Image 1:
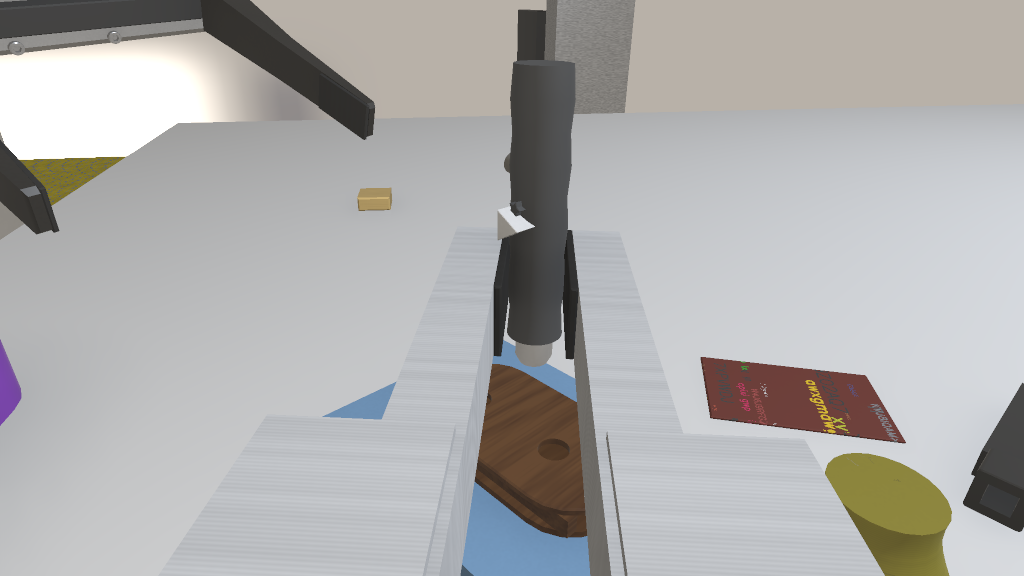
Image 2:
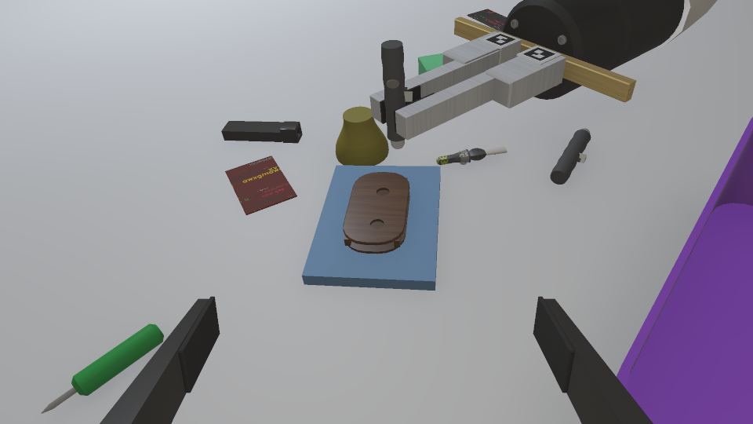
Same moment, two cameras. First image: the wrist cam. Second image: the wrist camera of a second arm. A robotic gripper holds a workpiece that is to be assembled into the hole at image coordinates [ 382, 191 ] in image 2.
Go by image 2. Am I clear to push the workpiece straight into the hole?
No. Move the workpiece 10.1 mm to the left. Then push it straight in.
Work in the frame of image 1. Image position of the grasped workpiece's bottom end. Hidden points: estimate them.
(533, 358)
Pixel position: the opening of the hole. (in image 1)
(553, 449)
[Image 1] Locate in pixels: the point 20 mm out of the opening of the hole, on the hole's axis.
(557, 377)
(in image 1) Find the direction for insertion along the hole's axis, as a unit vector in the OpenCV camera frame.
[-0.02, 0.90, 0.44]
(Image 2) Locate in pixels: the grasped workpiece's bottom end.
(397, 146)
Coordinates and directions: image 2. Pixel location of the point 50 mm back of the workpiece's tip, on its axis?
(392, 54)
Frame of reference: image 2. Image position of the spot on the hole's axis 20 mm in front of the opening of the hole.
(380, 163)
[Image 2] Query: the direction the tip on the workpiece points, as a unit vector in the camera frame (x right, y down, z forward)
[0.08, 0.75, 0.66]
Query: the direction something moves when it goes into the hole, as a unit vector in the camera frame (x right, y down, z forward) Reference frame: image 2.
[0.08, 0.75, 0.66]
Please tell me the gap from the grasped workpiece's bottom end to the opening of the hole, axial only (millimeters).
29.9 mm
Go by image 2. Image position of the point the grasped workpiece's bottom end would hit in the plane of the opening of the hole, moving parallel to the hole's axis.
(400, 190)
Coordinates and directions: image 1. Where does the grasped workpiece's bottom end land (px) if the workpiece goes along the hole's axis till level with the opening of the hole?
(529, 474)
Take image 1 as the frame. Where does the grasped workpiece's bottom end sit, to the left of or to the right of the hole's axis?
Left
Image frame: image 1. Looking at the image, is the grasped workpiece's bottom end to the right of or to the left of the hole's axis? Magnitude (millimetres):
Left, 5.3 mm
